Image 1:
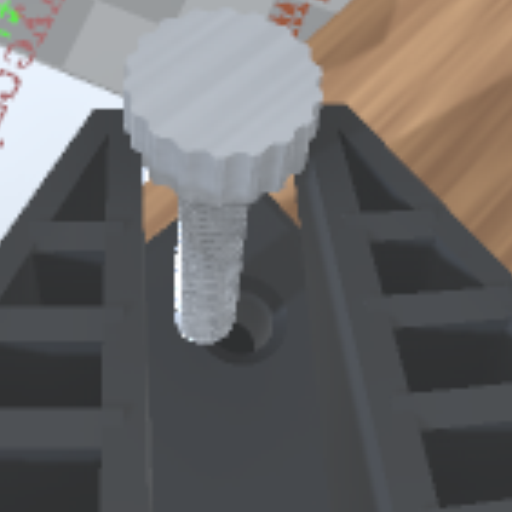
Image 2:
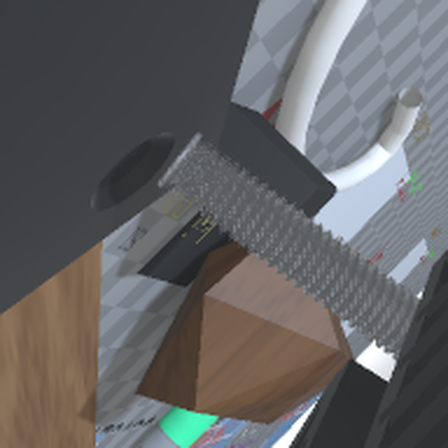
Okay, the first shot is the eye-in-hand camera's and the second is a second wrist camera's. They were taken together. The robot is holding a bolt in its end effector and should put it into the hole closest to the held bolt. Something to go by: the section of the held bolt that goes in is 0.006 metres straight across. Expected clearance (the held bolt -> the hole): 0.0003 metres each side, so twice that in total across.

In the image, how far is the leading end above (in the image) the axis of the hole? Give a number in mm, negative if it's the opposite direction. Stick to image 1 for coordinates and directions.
-0.3
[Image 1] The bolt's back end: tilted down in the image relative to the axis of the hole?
no
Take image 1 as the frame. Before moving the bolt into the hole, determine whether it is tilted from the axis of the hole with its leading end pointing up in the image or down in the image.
down
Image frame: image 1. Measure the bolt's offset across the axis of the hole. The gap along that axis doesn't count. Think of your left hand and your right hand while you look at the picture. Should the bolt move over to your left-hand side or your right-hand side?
It should move over to the right-hand side.
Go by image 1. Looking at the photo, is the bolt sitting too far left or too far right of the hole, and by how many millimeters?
Too far left, 4.0 mm
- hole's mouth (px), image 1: (242, 320)
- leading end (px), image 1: (204, 318)
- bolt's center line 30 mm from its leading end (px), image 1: (219, 130)
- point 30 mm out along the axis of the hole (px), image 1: (275, 255)
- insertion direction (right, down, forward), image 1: [-0.08, 0.46, 0.89]
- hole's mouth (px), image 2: (133, 172)
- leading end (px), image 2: (177, 157)
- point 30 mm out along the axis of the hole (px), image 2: (378, 417)
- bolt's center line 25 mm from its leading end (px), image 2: (404, 326)
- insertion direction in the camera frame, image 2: [-0.72, -0.68, 0.15]
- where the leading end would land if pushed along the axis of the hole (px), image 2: (158, 139)
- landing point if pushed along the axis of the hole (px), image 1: (203, 322)
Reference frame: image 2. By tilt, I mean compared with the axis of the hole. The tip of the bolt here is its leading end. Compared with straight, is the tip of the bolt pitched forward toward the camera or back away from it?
The tip is pitched forward toward the camera.
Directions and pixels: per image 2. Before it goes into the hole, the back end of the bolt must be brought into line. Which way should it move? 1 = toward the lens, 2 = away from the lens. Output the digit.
1
